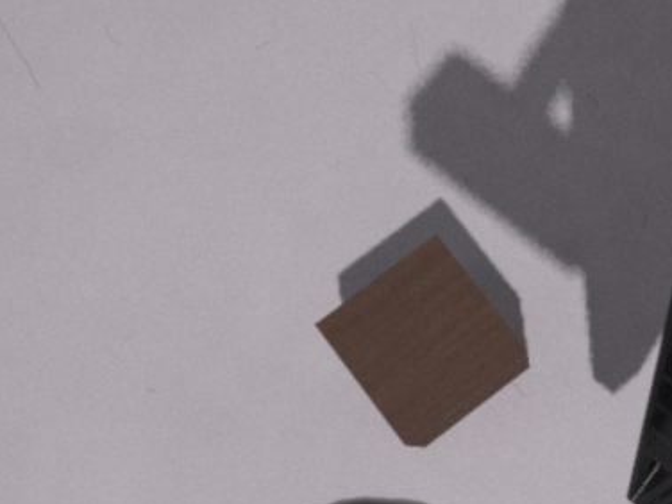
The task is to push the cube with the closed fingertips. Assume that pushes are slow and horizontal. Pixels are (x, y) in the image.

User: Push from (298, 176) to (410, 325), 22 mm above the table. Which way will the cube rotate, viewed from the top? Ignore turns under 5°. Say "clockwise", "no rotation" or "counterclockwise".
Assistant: no rotation
